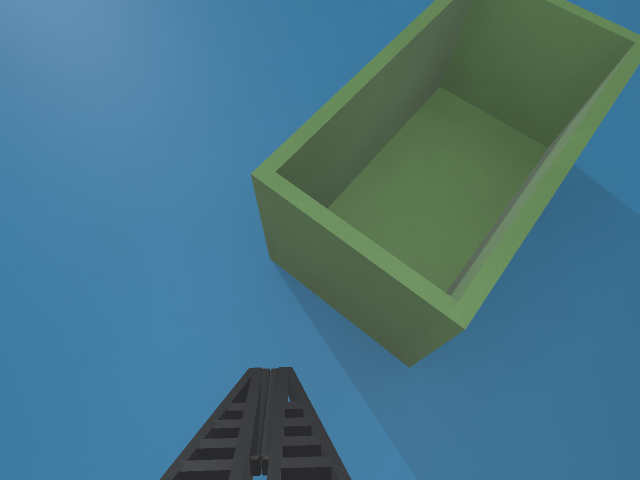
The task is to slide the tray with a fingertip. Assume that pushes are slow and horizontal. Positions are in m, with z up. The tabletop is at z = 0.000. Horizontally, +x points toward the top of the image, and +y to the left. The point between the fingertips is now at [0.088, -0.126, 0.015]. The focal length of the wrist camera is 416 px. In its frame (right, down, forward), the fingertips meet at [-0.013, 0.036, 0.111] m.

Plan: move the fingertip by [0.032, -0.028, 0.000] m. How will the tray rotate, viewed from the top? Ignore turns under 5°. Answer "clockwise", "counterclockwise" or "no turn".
no turn

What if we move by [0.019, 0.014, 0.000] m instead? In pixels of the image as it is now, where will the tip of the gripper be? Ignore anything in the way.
[226, 306]

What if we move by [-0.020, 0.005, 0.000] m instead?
[245, 460]

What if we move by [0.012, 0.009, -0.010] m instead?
[247, 338]
